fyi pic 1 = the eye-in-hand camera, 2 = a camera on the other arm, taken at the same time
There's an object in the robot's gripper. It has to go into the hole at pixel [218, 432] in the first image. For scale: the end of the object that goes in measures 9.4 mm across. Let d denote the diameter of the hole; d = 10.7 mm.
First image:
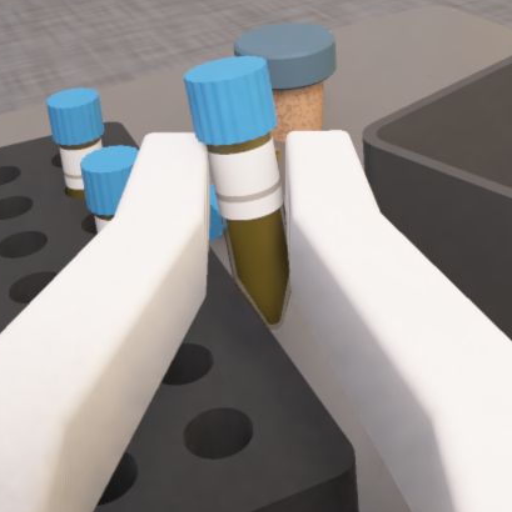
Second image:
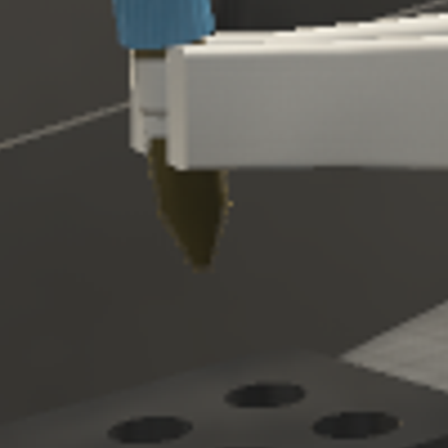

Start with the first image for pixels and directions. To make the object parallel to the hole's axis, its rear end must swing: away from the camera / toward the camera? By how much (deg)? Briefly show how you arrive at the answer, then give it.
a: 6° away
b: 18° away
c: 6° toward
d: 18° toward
Bottom at (274, 325)
30 mm back along its center line: (238, 139)
If it were straight, that would be at (256, 144)
The difference has a component of 9.0 px away from the camera
At about 3.06 px/mm, that's 9.0 / 3.06 = 2.9 mm
Its rear end leans asin(2.9 / 30) = 6° that way, so its bottom points toward the camera
=> c

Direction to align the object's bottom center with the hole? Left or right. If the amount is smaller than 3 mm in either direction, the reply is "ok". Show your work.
Bottom at (274, 325), hole at (218, 432)
Gap along the axis ≈ 14.8 mm
Pushed straight in, it lands at (282, 405)
Its miss has a component of 66.9 px right
Scale that way ≈ 6.59 px/mm
Offset = 66.9 / 6.59 = 10.2 mm
=> left

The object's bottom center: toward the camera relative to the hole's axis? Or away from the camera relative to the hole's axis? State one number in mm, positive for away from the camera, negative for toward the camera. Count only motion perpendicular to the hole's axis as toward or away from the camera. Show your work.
The first image: bottom at (274, 325), hole at (218, 432)
The second image: bottom at (203, 270), hole at (265, 395)
Let g be the gap along the axis, d the offset away from the first image's camera, and s the offset to the right in the first image
s ≈ 10.2 mm
In the first image it looks 13.3 mm out along the axis: 0.75 g + 0.66 d - 0.03 s = 13.3
In the second image it looks -6.9 mm across the axis (right is positive): -0.95 d - 0.33 s = -6.9
Solving: g = 14.9 mm, d = 3.7 mm
=> 3.7

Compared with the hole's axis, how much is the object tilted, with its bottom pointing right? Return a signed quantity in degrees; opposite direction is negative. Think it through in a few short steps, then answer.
Bottom at (274, 325)
30 mm back along its center line: (238, 139)
If it were straight, that would be at (256, 144)
The difference has a component of 16.7 px left
At about 7.15 px/mm, that's 16.7 / 7.15 = 2.3 mm
Its rear end leans asin(2.3 / 30) = 4° that way, so its bottom points right
=> 4
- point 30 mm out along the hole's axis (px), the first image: (196, 260)
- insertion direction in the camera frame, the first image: [0.08, 0.94, 0.33]
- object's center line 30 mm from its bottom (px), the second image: (168, 46)
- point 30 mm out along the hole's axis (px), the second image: (248, 165)
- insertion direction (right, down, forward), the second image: [0.08, 0.96, 0.28]
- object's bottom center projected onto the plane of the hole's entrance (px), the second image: (211, 380)

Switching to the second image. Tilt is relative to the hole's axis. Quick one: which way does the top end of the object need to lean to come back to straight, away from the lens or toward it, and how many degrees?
Away from the lens, 6°

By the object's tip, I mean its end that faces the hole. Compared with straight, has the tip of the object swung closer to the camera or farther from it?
farther
